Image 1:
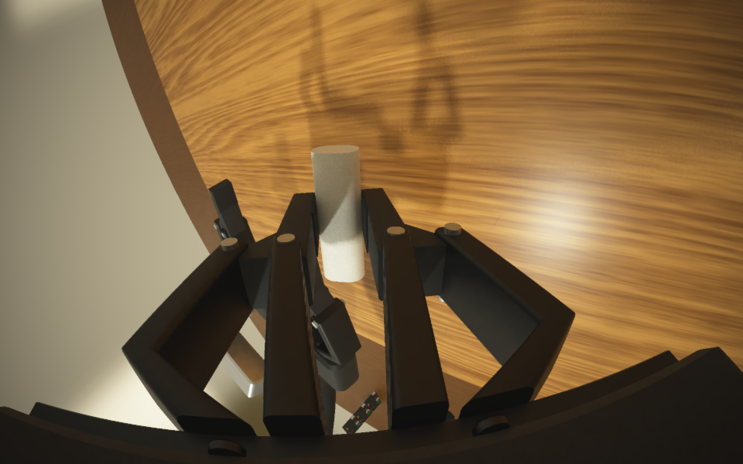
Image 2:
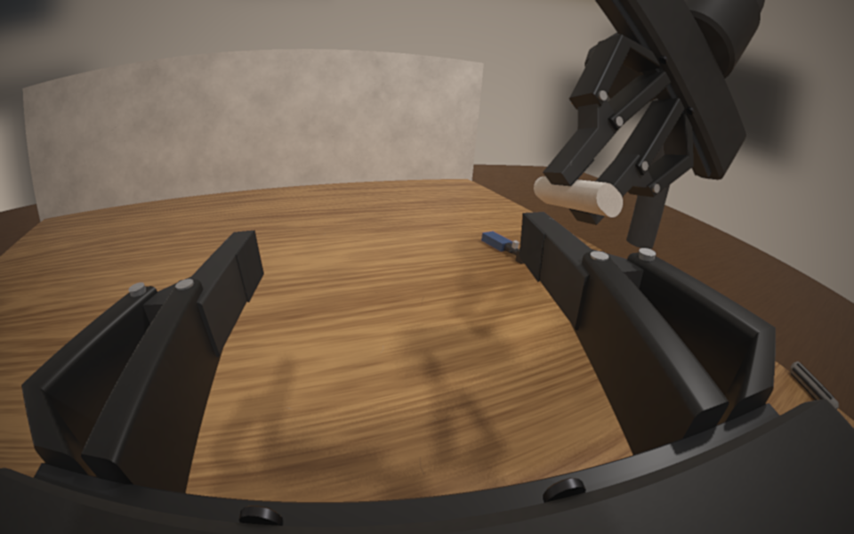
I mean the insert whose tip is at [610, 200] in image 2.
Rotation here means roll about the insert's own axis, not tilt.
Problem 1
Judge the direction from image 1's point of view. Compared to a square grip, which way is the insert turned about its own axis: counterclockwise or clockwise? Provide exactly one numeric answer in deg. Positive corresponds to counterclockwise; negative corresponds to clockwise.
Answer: -13.5

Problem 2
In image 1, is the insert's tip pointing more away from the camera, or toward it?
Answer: away
